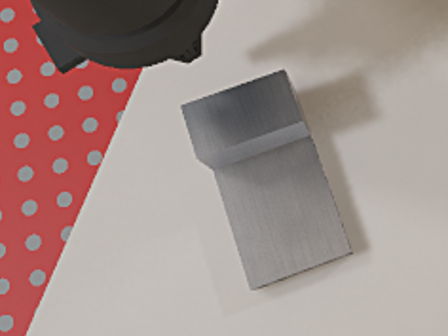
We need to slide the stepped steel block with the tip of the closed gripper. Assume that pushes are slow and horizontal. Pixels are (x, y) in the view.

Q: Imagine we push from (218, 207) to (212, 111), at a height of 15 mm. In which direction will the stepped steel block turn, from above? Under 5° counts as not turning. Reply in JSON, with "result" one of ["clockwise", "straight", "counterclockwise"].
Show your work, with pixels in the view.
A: In the view, it goes mostly up.
The center of mass is at (263, 158).
The push's line passes left of the center of mass.
Pushing up, left of the center of mass, turns it clockwise.
Answer: {"result": "clockwise"}
